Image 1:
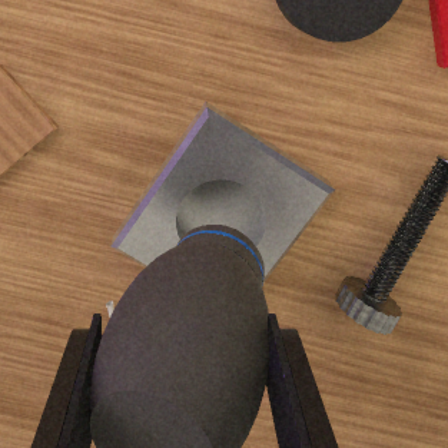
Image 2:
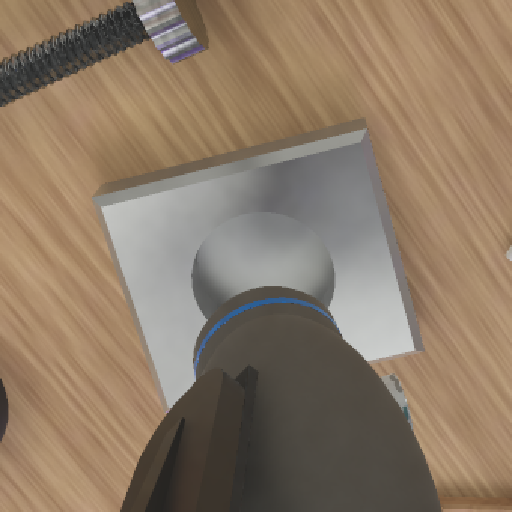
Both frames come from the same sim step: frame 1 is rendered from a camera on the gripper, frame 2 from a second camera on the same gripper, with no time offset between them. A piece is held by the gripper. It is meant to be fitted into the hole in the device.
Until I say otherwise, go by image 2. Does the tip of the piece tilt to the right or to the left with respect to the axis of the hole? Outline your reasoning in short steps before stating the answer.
Tip at (264, 342)
30 mm back along its center line: (305, 479)
If it were straight, that would be at (251, 457)
The difference has a component of 56.8 px to the right
At about 7.68 px/mm, that's 56.8 / 7.68 = 7.4 mm
Its rear end leans asin(7.4 / 30) = 14° that way, so its tip points to the left
Final answer: Left
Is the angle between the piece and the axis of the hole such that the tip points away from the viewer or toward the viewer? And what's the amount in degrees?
6 degrees toward
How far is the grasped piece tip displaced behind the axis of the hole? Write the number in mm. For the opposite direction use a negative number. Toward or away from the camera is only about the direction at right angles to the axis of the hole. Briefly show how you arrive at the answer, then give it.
Image 2: tip at (264, 342), hole at (263, 280)
Image 1: tip at (220, 261), hole at (220, 222)
Let g be the gap along the axis, d the offset away from image 2's camera, and s the offset to the right in image 2
s ≈ 1.6 mm
In image 2 it looks 9.8 mm out along the axis: 0.42 g + 0.91 d - 0.01 s = 9.8
In image 1 it looks 9.8 mm out along the axis: 0.43 g - 0.81 d + 0.39 s = 9.8
Solving: g = 22.3 mm, d = 0.5 mm
Final answer: 0.5
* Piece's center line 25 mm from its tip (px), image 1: (197, 323)
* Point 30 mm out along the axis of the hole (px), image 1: (228, 275)
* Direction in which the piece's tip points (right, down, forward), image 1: [0.26, -0.27, 0.93]
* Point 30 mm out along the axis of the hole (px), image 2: (251, 362)
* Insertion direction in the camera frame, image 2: [0.00, -0.23, 0.97]
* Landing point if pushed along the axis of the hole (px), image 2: (271, 283)
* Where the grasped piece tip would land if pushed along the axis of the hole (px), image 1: (215, 223)
